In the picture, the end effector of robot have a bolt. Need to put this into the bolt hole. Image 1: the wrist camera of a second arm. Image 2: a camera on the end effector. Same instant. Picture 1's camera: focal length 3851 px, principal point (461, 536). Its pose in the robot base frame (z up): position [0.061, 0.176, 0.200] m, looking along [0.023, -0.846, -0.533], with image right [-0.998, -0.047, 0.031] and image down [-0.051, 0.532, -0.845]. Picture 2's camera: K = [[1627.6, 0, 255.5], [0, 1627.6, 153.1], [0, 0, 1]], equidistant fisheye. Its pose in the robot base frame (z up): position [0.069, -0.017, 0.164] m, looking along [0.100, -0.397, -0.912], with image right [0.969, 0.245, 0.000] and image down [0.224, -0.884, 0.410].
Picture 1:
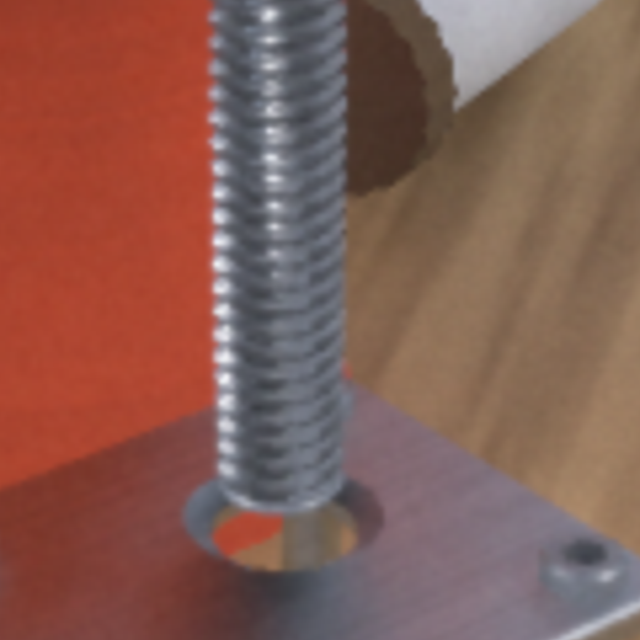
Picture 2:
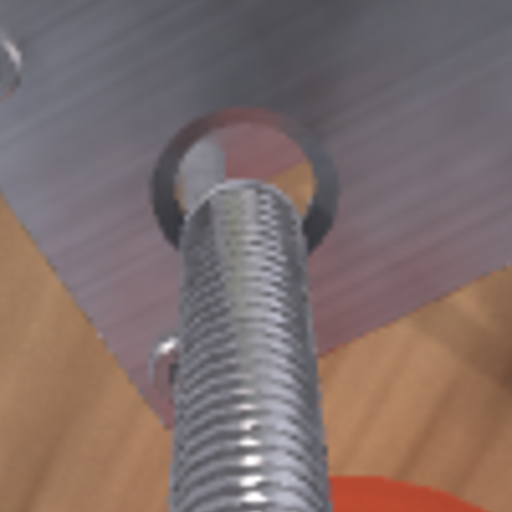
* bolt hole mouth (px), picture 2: (245, 194)
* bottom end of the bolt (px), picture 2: (243, 231)
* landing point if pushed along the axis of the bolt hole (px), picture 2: (243, 224)

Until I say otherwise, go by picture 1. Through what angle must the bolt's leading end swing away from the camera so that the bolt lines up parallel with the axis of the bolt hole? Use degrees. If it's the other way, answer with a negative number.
-2

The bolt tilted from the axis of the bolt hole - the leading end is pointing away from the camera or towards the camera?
away
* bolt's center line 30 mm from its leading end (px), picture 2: (247, 425)
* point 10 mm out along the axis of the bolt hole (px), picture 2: (244, 251)
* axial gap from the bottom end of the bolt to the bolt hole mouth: 1.3 mm
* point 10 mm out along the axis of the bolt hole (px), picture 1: (285, 402)

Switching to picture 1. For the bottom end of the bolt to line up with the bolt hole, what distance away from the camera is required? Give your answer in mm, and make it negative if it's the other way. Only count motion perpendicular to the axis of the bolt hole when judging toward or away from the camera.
-2.7

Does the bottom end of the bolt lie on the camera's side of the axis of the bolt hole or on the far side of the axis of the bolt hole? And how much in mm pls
far side, 2.7 mm
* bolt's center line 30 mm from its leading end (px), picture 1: (278, 137)
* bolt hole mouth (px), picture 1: (284, 515)

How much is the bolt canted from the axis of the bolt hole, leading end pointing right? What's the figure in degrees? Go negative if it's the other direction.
+1
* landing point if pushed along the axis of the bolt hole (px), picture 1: (280, 497)
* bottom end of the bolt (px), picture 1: (280, 483)
